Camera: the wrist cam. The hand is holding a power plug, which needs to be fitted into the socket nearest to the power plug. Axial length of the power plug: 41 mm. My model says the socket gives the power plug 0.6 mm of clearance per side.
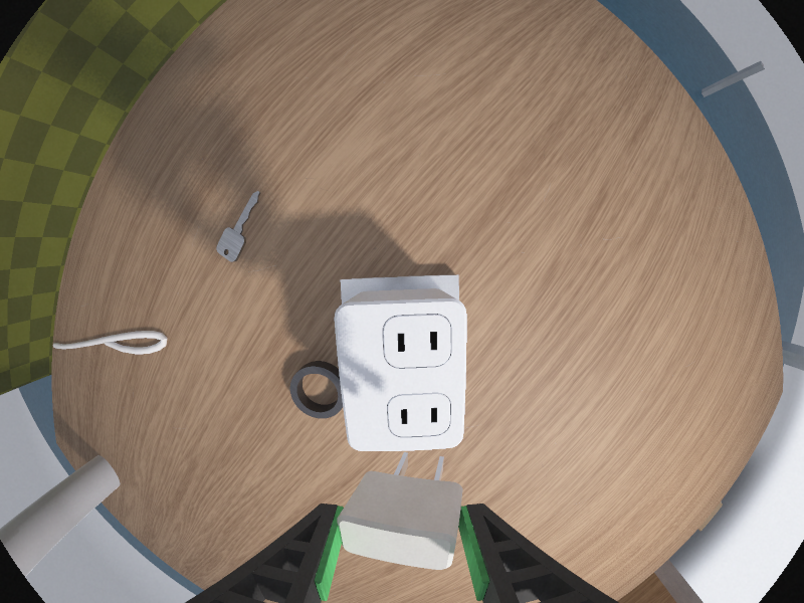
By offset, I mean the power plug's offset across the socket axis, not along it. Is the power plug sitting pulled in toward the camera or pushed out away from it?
Pushed out away from the camera, 4.7 mm.
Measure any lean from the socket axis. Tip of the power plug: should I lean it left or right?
Left.
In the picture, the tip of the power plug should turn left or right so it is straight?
left
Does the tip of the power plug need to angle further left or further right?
Further left
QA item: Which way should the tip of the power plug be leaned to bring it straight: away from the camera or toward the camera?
The tip should be leaned 4.2° toward the camera.
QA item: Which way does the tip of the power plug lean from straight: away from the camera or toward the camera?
The tip leans 4.2° away from the camera.
